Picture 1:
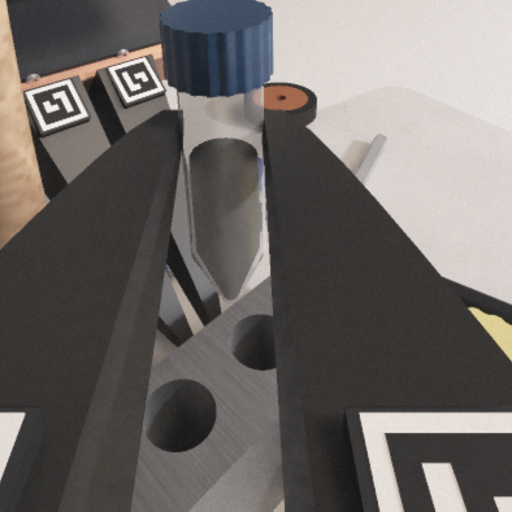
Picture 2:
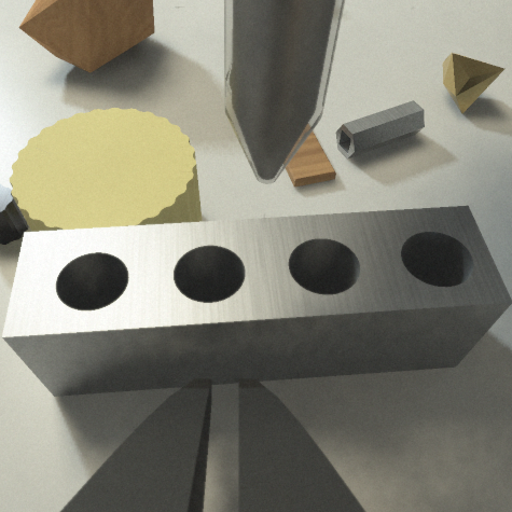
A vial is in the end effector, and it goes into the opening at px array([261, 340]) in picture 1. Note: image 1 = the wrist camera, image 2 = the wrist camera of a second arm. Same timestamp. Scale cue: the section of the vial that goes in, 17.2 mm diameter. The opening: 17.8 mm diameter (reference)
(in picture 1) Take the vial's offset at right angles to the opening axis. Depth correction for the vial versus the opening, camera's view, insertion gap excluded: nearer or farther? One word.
farther
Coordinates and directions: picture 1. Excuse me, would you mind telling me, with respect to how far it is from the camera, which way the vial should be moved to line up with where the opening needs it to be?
Farther from the camera
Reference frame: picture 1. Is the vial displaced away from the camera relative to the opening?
No
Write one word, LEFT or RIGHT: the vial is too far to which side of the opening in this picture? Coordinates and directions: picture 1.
LEFT
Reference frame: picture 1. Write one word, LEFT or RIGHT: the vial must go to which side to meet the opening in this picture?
RIGHT
